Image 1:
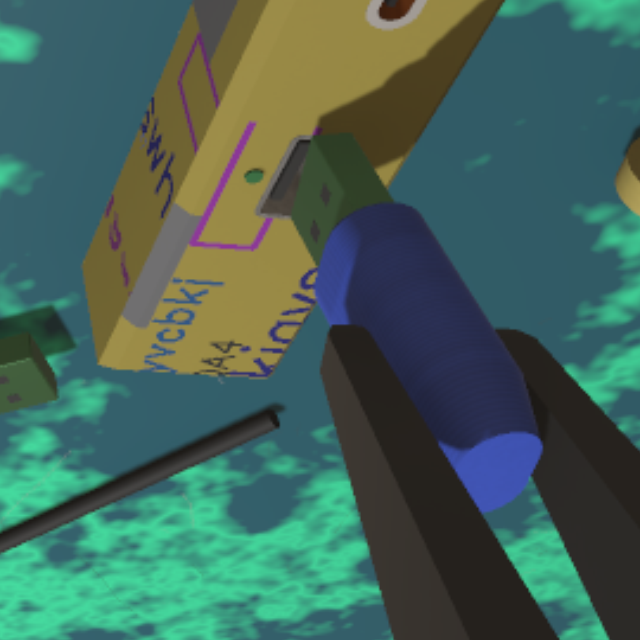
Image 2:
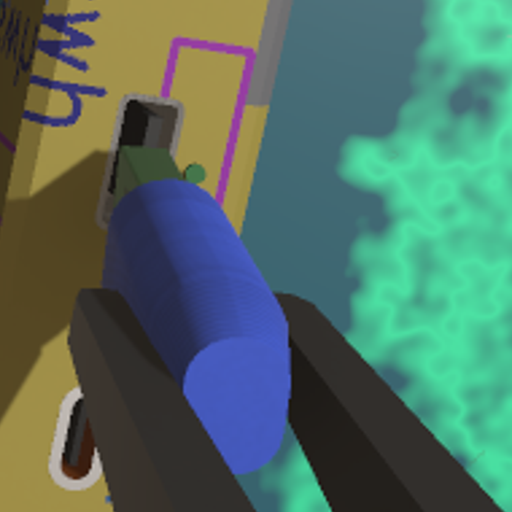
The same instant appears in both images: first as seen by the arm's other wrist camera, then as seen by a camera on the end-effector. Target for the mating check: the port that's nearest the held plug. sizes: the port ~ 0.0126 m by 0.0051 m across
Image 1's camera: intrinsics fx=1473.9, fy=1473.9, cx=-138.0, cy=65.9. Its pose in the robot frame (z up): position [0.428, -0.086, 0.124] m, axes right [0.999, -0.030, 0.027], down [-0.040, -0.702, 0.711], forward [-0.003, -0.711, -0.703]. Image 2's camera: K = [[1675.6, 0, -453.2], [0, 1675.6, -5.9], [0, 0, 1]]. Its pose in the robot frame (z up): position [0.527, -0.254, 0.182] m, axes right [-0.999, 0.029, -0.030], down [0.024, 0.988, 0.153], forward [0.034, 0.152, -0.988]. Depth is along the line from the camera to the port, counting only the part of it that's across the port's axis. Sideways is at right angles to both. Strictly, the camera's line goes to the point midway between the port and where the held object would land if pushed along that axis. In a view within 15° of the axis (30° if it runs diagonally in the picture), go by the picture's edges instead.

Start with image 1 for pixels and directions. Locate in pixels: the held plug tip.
(319, 175)
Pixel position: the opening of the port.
(300, 178)
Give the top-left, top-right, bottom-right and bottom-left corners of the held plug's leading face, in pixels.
(310, 134), (351, 130), (328, 213), (288, 217)
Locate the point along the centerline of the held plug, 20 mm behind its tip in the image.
(399, 313)
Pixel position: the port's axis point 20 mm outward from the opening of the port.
(347, 331)
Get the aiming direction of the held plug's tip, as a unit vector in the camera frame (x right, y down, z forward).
[-0.14, -0.61, 0.78]
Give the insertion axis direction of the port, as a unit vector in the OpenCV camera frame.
[-0.03, -0.71, 0.70]
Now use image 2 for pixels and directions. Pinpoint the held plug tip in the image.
(137, 204)
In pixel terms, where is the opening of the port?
(139, 165)
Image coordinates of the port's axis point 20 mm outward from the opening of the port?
(214, 223)
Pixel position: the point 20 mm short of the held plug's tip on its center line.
(180, 295)
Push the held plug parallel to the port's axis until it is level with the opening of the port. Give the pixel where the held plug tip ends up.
(129, 197)
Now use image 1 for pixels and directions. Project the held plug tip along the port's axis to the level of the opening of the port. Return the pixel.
(314, 158)
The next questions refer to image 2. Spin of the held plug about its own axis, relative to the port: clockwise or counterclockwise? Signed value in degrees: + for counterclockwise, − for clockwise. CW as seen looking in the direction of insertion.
+7
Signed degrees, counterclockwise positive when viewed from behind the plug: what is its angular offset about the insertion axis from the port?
+7
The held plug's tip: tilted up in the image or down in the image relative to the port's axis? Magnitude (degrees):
7° up
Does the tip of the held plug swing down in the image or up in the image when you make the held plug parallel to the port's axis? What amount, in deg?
7° down
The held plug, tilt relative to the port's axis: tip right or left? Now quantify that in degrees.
7° right
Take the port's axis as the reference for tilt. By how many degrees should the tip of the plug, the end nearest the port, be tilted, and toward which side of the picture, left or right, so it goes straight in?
7° to the left
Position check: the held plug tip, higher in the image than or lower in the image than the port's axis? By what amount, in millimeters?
3.3 mm lower
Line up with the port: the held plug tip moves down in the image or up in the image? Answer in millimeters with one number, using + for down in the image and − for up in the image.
-3.3
